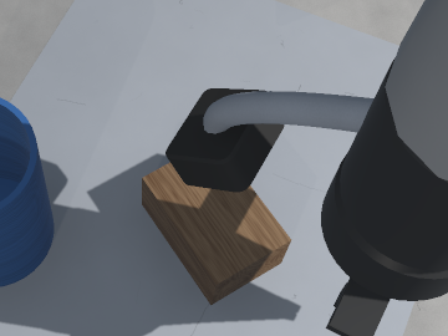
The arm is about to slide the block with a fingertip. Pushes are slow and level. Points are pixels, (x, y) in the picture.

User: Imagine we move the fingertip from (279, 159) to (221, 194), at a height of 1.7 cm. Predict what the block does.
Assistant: It slides, and turns counterclockwise by about 15° (seen from above).
